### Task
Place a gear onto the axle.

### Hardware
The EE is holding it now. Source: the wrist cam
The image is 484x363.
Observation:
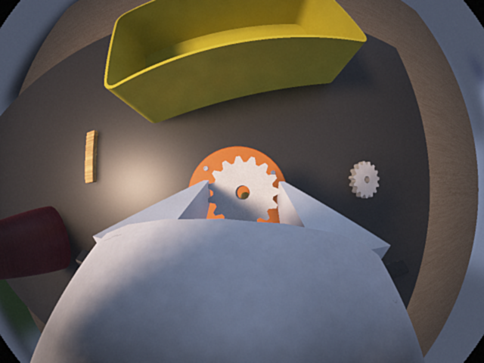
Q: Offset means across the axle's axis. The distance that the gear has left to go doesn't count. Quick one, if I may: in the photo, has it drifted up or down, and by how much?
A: Up, 4 mm

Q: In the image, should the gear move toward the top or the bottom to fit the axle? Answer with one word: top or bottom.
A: bottom

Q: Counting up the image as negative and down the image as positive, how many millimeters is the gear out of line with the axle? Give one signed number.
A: -4 mm

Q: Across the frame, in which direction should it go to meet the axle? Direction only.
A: right
